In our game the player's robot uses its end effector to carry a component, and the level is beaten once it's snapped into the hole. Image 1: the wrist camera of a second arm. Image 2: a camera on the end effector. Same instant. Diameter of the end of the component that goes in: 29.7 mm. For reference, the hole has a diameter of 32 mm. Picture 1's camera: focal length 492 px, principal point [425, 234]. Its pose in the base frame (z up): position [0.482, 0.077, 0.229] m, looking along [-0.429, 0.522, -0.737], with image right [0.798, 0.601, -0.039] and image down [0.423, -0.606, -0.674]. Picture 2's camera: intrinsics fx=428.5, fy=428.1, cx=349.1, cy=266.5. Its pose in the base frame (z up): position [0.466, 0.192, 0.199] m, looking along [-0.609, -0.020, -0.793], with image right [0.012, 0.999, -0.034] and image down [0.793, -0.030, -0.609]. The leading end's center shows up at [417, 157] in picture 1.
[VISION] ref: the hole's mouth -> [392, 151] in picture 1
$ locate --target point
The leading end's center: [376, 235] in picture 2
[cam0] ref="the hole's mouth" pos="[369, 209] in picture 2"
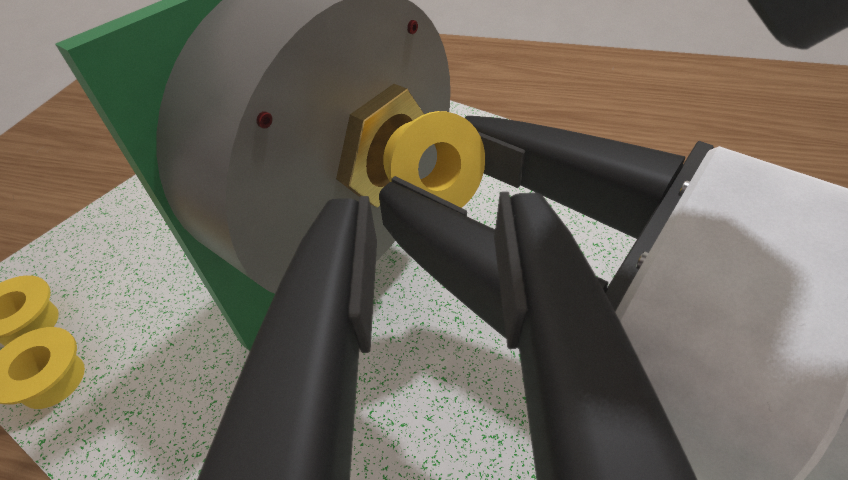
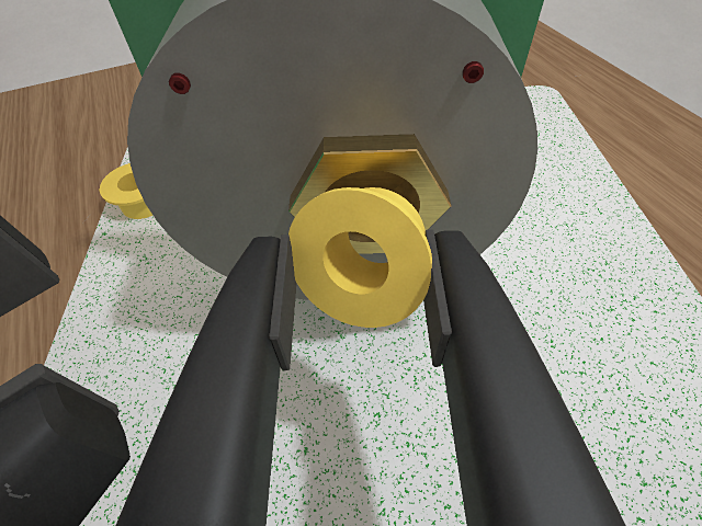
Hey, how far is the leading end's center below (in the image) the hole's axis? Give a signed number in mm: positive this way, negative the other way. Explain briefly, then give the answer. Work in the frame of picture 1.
Leading end at [417, 157], hole at [392, 151]
Gap along the axis ≈ 12.0 mm
Pushed straight in, it lands at [394, 147]
Its miss has a component of 4.4 px up in the image
Scale that way ≈ 2.43 px/mm
Offset = 4.4 / 2.43 = 1.8 mm
So: -1.8
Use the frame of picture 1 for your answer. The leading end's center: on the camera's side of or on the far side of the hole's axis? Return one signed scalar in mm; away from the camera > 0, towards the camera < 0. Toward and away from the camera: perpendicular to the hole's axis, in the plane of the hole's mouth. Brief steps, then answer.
Picture 1: leading end at [417, 157], hole at [392, 151]
Picture 2: leading end at [376, 235], hole at [369, 209]
Let g be the gap along the axis, d the offset away from picture 1's camera, and s the offset downward in picture 1
s ≈ -1.8 mm
In picture 1 it looks 10.3 mm out along the axis: 0.84 g + 0.55 d = 10.3
In picture 2 it looks 1.7 mm across the axis (right is positive): 0.66 d - 0.76 s = 1.7
Solving: g = 11.9 mm, d = 0.5 mm
So: 0.5
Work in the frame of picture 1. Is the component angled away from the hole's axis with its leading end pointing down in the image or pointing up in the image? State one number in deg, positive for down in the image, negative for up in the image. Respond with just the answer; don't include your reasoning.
1
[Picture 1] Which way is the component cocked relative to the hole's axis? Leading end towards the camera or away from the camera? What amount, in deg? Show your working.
If it were straight, the component would be seen about 60° from end-on
It's seen about 28° from end-on
Its rear end leans 60 - 28 = 32° towards the camera, so its leading end points away from the camera
So: away, 32 degrees
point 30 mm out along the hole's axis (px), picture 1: [451, 178]
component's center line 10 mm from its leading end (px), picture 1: [428, 162]
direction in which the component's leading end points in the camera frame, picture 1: [-0.46, -0.30, 0.84]
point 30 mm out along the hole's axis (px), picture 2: [374, 286]
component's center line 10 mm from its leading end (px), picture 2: [366, 249]
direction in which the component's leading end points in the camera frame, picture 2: [0.35, -0.45, 0.82]
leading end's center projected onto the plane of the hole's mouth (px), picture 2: [374, 207]
